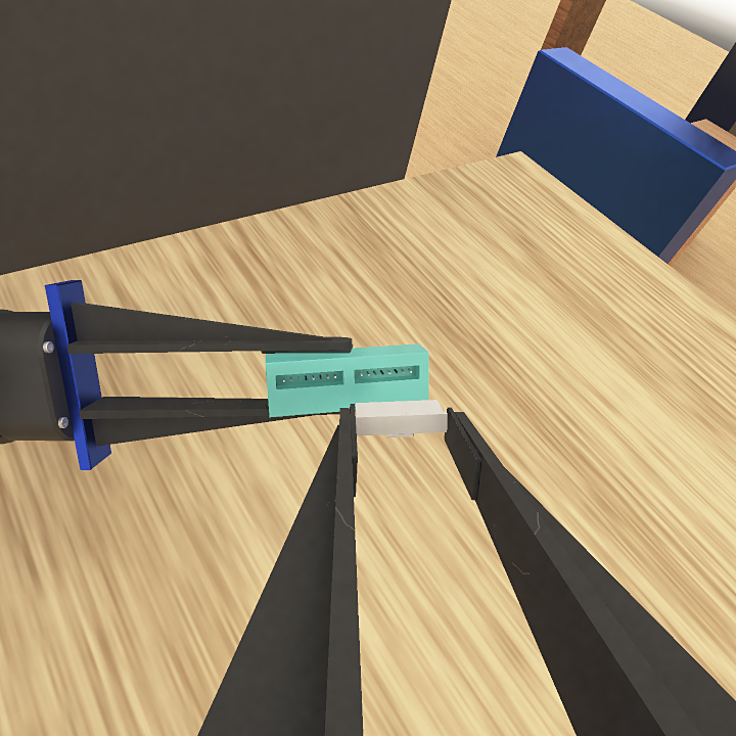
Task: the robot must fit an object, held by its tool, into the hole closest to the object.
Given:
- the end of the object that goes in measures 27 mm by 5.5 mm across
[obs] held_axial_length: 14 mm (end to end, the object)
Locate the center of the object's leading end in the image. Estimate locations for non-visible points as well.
(396, 408)

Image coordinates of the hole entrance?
(387, 374)

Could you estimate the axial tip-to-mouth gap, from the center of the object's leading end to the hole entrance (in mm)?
44.9

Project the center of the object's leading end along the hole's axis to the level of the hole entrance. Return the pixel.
(373, 372)

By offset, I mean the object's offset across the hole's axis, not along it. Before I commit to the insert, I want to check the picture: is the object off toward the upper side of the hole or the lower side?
It's off toward the upper side in the picture.

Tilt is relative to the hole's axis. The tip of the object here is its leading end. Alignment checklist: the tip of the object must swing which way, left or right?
left

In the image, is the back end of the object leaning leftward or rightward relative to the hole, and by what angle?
Leftward, 7°

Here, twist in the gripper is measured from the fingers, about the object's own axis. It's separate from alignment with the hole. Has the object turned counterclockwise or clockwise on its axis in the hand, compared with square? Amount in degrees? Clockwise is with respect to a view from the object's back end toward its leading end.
5° counterclockwise
